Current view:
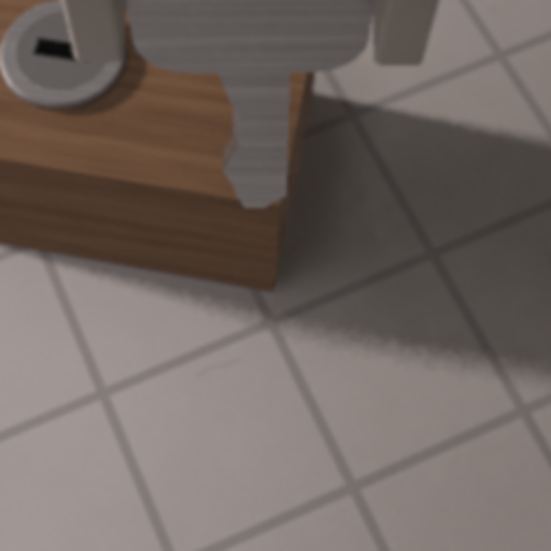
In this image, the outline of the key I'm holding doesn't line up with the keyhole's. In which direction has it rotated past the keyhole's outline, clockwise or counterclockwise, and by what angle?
Counterclockwise, 10°.
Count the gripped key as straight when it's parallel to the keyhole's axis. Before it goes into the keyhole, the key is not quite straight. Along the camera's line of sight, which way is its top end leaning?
Away from the camera
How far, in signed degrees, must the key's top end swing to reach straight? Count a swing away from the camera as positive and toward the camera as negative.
-3°
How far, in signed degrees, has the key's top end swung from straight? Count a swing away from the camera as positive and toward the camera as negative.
+3°
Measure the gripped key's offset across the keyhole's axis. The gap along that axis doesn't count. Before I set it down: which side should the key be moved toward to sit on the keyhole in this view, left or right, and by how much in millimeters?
Left, 23.0 millimeters
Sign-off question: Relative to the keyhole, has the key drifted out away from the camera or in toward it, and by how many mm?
In toward the camera, 35.5 mm
